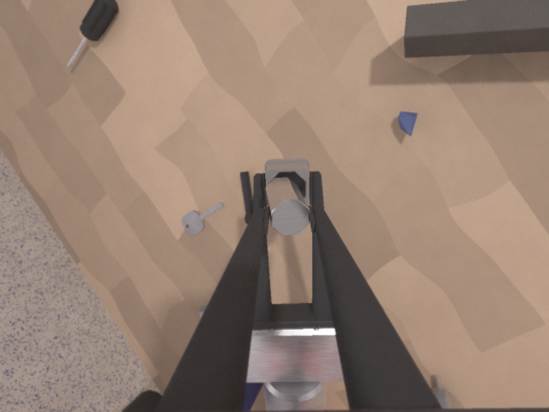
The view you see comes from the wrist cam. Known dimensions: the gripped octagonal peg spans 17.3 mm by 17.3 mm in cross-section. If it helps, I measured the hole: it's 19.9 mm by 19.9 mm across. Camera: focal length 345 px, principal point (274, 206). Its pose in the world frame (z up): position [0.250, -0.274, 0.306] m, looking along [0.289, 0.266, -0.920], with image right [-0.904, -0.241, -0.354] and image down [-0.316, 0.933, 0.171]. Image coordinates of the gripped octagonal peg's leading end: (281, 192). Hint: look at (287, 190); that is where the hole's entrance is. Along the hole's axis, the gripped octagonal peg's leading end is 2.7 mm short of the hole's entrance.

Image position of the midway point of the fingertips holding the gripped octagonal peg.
(288, 210)
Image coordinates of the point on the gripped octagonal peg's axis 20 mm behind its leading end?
(286, 205)
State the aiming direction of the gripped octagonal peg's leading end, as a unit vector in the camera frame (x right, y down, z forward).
[-0.10, -0.35, 0.93]
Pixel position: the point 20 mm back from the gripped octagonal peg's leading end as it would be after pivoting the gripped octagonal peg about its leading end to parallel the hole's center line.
(281, 203)
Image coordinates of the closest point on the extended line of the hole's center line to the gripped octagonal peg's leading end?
(287, 191)
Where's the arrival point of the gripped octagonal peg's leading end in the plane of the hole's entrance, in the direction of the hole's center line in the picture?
(281, 191)
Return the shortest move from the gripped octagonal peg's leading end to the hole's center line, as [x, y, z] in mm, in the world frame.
[-3.0, -1.6, -1.0]
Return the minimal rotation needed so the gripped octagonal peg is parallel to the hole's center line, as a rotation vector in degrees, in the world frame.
[2, 8, 0]
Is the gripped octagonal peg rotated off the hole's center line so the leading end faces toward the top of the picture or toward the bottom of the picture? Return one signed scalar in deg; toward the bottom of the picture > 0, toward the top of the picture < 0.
-3
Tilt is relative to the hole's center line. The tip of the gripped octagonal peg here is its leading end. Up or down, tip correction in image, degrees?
Down 3°
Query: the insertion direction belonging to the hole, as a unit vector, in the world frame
[0.34, -0.03, -0.94]
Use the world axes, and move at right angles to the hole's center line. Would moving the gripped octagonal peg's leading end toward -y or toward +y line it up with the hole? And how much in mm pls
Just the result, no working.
2 mm -y
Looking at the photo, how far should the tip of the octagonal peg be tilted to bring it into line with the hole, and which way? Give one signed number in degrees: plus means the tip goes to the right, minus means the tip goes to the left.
7°
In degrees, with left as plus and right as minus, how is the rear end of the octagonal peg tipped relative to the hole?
-7°
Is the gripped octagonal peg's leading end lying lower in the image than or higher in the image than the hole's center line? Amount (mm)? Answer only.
1 mm lower
